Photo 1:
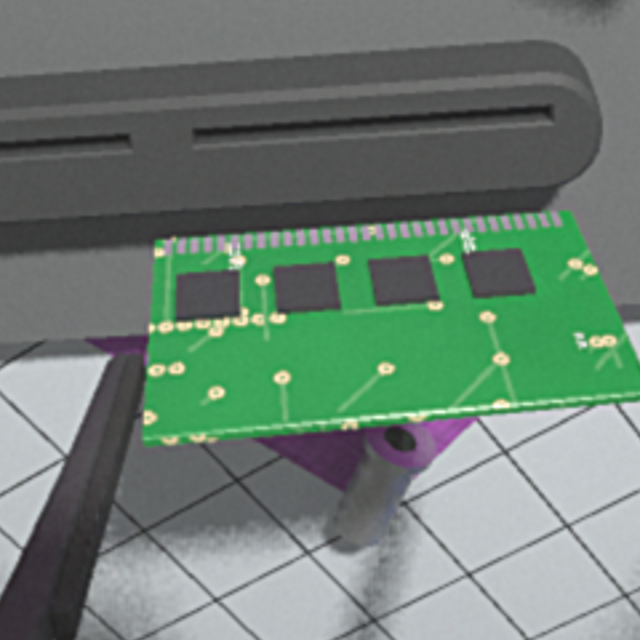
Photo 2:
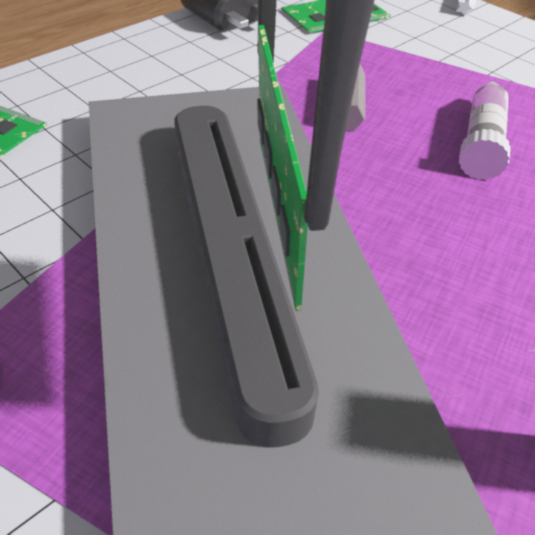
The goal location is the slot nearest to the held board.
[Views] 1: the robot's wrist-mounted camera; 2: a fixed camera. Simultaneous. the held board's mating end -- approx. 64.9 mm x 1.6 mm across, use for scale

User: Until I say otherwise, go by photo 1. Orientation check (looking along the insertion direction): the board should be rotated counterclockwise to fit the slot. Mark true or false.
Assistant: True

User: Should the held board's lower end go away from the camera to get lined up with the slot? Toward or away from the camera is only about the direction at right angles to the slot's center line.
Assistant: Yes

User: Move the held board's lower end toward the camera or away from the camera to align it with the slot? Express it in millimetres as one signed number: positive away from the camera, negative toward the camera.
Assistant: 1.8

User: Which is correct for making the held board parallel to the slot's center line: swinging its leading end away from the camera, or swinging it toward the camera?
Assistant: Away

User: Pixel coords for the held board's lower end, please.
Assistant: [367, 228]

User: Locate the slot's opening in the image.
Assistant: [371, 126]

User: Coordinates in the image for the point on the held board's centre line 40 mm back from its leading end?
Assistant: [403, 414]

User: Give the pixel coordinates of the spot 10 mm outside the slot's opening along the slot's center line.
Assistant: [370, 153]

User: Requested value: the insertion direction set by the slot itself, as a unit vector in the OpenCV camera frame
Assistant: [0.00, -0.43, 0.90]

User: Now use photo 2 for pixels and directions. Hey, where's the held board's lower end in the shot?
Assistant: [278, 217]

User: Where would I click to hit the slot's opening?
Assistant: [267, 303]

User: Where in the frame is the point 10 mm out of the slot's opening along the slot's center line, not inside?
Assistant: [268, 283]

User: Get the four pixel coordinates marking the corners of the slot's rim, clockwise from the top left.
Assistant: [242, 237], [251, 235], [298, 386], [287, 388]

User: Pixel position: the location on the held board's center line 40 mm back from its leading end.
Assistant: [280, 105]

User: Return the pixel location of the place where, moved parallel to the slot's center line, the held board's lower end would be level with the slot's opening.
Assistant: [272, 302]

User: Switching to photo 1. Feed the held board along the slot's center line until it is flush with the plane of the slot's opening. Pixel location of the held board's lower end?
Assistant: [369, 118]

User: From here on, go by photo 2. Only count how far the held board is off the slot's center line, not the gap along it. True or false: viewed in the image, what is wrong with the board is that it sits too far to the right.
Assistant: True

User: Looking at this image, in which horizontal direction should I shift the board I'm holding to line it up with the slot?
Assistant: To the left.
